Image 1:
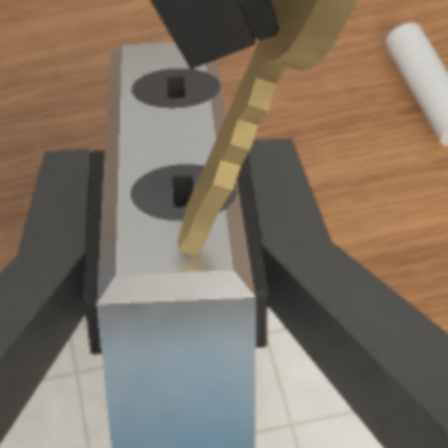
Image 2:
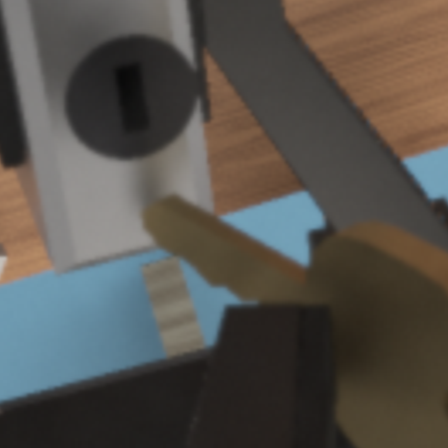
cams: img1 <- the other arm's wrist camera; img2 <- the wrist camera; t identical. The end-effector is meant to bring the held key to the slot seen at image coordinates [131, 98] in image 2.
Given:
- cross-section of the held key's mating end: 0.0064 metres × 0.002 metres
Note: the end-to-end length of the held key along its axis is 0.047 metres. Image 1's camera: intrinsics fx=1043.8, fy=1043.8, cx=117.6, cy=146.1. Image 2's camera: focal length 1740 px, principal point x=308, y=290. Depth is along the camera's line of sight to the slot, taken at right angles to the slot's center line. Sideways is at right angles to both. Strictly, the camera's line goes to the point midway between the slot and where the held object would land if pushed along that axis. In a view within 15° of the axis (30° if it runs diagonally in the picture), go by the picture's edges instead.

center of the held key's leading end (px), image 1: x=186, y=248
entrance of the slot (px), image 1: x=183, y=191
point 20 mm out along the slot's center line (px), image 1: x=176, y=32
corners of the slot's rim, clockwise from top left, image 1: x=172, y=176, x=192, y=175, x=195, y=206, x=173, y=208
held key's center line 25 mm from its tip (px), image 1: x=278, y=41
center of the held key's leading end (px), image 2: x=150, y=215
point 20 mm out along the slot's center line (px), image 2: x=189, y=203
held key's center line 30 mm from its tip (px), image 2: x=365, y=340
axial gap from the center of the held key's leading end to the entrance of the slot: 0.6 mm
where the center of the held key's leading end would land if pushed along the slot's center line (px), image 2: x=149, y=213
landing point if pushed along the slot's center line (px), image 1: x=187, y=252
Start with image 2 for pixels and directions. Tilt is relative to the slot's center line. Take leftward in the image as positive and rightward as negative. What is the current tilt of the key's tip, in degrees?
22°
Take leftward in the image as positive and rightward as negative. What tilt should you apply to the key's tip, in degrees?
-22°
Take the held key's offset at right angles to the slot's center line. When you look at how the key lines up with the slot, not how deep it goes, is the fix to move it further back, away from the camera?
No
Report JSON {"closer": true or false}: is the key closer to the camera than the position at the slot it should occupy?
{"closer": false}
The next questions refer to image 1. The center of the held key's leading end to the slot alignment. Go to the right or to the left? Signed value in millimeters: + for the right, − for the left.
-0.1
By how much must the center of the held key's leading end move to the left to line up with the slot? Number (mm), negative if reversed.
0.1
